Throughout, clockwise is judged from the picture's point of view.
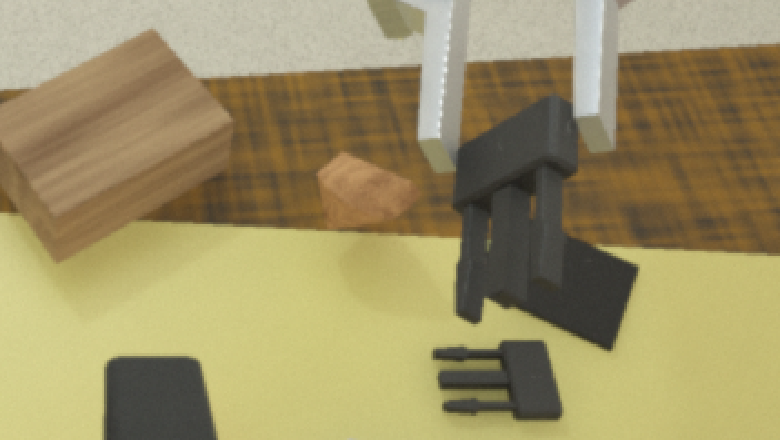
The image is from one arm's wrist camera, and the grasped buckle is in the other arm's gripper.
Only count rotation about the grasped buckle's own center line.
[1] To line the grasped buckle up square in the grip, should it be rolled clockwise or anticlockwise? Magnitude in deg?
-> clockwise, 29.1 deg
